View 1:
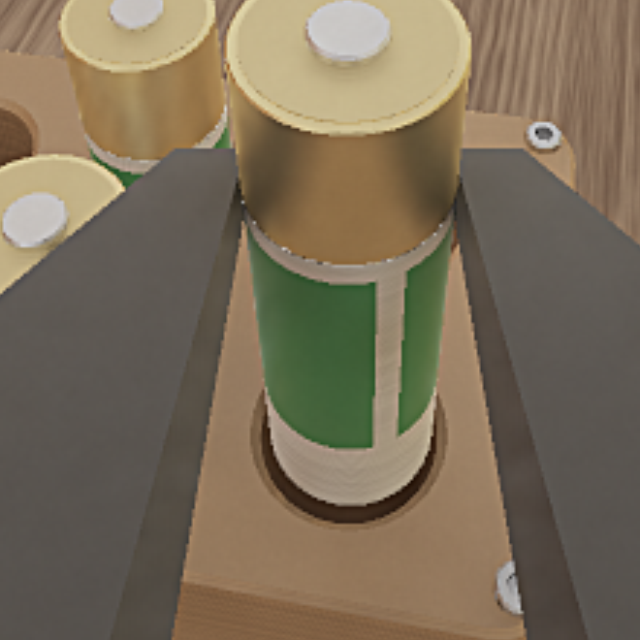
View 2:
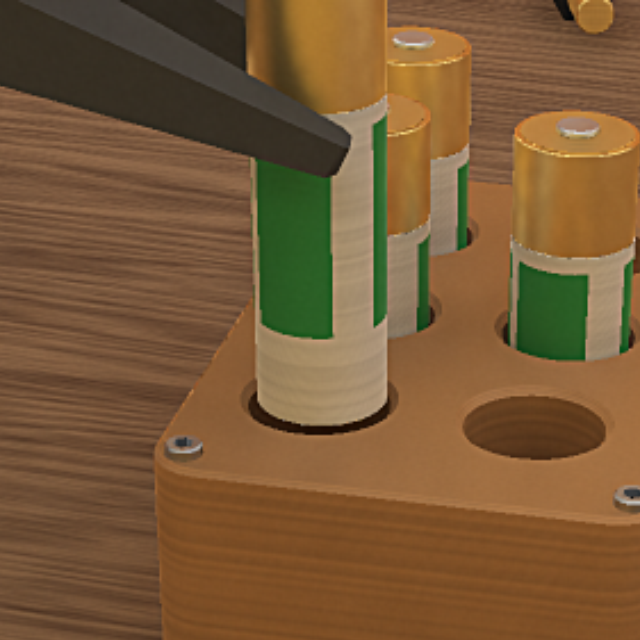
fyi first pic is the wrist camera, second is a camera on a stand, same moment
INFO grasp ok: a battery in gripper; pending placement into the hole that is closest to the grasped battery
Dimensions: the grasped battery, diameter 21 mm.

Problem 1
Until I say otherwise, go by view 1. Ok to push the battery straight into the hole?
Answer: Yes. It's lined up and straight, so push it straight in.
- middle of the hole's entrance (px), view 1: (348, 429)
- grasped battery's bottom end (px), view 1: (351, 424)
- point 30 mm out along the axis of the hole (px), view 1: (348, 301)
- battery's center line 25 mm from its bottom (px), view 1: (350, 322)
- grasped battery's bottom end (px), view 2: (322, 397)
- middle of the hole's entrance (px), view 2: (319, 397)
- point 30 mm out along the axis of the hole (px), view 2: (317, 226)
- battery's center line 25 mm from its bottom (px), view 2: (320, 254)
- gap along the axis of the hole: 0 mm
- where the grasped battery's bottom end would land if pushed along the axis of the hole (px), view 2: (322, 398)
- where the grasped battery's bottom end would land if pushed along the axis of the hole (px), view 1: (351, 425)
